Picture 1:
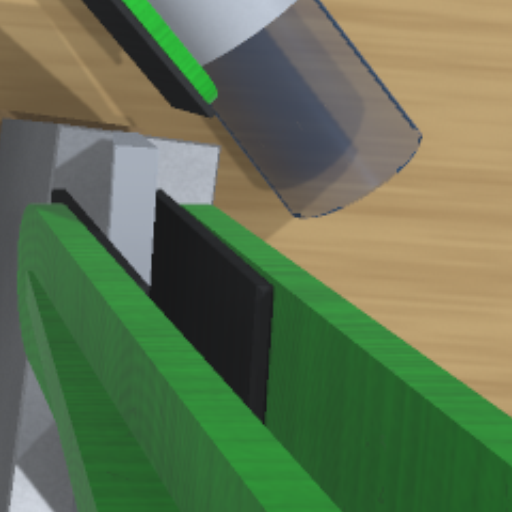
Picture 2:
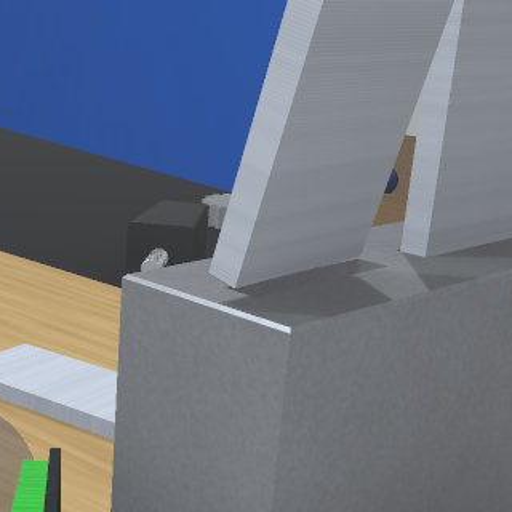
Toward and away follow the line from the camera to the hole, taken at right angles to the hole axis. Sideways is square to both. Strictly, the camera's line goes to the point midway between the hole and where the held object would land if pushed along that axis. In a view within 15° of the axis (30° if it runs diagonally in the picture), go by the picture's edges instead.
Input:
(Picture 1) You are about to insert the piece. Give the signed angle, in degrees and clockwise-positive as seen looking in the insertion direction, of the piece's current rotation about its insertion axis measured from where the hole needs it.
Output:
-3.8°
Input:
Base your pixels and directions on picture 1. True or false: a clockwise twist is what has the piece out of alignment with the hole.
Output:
False
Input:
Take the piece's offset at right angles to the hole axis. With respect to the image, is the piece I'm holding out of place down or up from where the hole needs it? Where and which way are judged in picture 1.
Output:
up
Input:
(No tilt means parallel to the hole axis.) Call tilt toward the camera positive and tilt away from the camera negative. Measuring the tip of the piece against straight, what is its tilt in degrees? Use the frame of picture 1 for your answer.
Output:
-13.2°
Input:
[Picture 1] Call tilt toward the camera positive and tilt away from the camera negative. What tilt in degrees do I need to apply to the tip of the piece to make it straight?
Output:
+13.2°
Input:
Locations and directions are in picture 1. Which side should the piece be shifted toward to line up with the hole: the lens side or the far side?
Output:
the far side
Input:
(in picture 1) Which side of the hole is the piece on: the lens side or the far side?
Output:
the lens side
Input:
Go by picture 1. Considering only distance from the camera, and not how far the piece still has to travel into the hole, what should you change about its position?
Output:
Move it farther from the camera
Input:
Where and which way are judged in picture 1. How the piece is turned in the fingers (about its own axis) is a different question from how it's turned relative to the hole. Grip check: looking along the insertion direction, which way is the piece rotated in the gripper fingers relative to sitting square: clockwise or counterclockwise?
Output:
Clockwise
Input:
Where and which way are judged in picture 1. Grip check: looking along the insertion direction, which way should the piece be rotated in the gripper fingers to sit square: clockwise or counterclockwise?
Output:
Counterclockwise
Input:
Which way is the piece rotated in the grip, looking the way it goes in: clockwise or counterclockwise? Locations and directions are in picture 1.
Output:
clockwise
